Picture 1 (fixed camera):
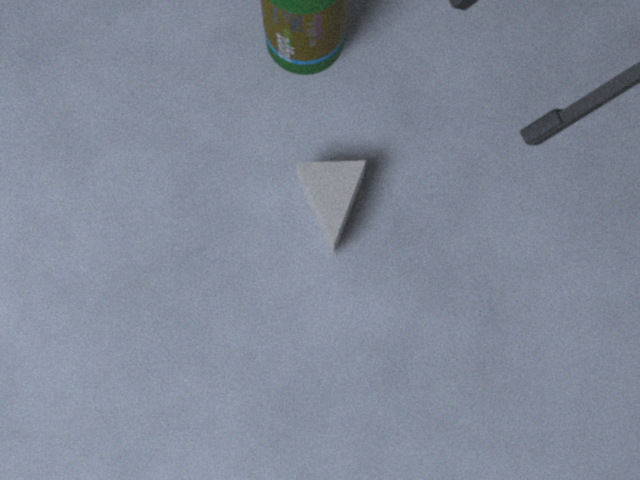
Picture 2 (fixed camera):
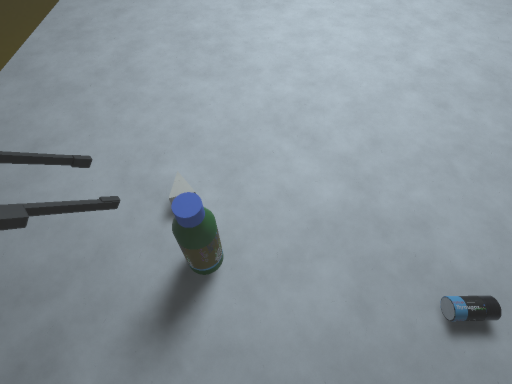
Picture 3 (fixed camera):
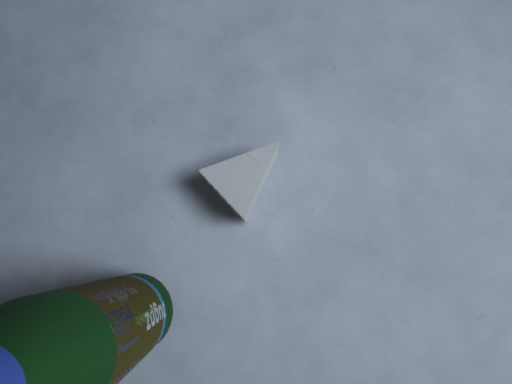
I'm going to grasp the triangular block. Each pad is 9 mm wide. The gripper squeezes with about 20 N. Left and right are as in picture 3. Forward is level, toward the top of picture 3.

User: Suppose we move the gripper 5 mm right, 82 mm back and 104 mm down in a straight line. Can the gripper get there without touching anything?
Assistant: No.
